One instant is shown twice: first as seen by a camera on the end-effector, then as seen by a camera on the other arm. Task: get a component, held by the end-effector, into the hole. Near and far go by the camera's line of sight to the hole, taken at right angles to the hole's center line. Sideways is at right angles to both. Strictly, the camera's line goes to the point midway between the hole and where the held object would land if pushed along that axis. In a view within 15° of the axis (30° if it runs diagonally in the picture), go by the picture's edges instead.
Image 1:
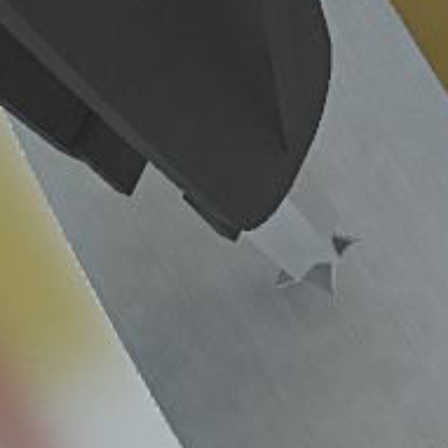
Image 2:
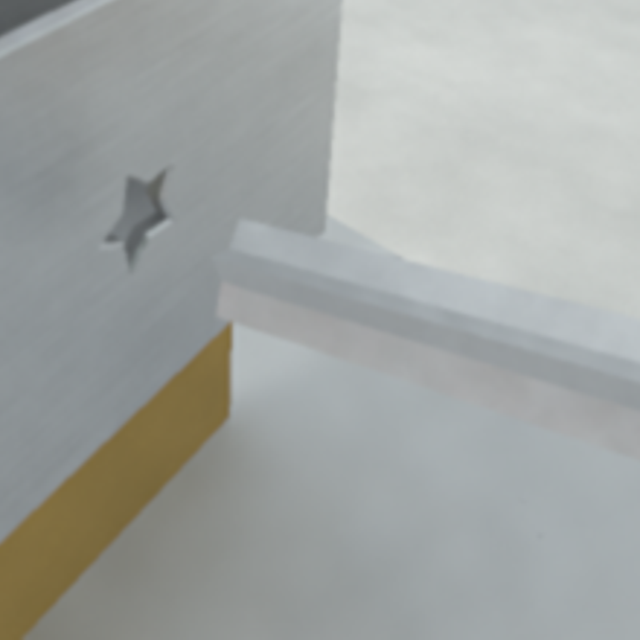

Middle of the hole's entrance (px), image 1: (308, 250)
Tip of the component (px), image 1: (308, 242)
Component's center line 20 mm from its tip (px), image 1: (282, 212)
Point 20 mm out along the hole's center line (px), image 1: (311, 228)
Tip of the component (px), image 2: (234, 270)
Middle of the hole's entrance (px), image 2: (142, 215)
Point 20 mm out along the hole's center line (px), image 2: (259, 283)
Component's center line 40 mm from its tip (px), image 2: (591, 375)
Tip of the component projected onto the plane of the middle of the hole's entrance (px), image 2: (136, 213)
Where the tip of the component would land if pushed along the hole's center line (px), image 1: (306, 259)

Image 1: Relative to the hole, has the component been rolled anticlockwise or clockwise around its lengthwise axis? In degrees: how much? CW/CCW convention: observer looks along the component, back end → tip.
Anticlockwise, 25 deg

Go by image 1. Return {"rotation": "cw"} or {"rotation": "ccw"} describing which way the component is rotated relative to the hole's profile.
{"rotation": "ccw"}

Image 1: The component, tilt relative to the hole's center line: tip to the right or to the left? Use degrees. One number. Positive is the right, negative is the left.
+13

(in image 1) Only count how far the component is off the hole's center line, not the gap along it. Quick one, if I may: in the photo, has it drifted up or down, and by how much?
Down, 1.7 mm
